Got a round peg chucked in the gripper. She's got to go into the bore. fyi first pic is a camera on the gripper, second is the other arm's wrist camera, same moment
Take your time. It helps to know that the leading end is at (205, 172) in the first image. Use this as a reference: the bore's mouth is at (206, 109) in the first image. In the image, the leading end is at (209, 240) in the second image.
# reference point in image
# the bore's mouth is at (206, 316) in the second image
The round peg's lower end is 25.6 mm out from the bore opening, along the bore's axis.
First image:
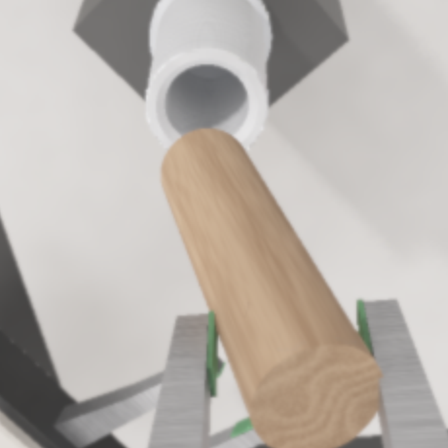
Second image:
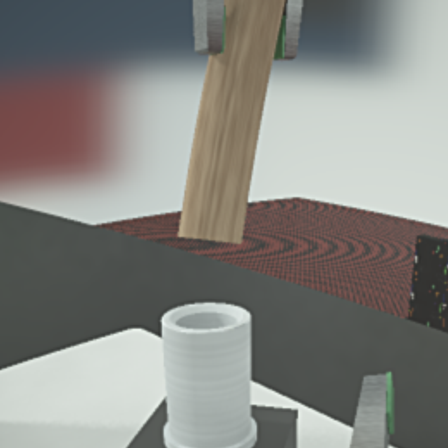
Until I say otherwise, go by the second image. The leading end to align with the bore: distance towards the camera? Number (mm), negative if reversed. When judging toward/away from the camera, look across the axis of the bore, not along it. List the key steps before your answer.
The second image: leading end at (209, 240), bore at (206, 316)
The first image: leading end at (205, 172), bore at (206, 109)
Let g be the gap along the axis, d the offset away from the second image's camera, and s the offset to the right in the second image
s ≈ 1.3 mm
In the second image it looks 23.6 mm out along the axis: 0.95 g + 0.32 d = 23.6
In the first image it looks 13.3 mm out along the axis: 0.44 g - 0.81 d + 0.4 s = 13.3
Solving: g = 25.5 mm, d = -1.9 mm
=> -1.9

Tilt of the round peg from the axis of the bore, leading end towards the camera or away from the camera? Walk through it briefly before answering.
If it were straight, the round peg would be seen about 78° from end-on
It's seen about 90° from end-on
Its rear end leans 90 - 78 = 12° away from the camera, so its leading end points towards the camera
=> Towards

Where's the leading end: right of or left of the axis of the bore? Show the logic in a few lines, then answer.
Leading end at (209, 240), bore at (206, 316)
Gap along the axis ≈ 25.6 mm
Pushed straight in, it lands at (210, 318)
Its miss has a component of 4.1 px right
Scale that way ≈ 3.06 px/mm
Offset = 4.1 / 3.06 = 1.3 mm
=> Right
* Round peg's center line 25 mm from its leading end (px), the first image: (229, 222)
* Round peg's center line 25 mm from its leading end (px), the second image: (221, 160)
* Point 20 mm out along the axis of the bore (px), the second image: (205, 256)
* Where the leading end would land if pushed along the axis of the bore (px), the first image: (207, 118)

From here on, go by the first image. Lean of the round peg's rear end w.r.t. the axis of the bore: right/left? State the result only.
Right

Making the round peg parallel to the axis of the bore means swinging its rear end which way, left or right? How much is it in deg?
12 degrees left
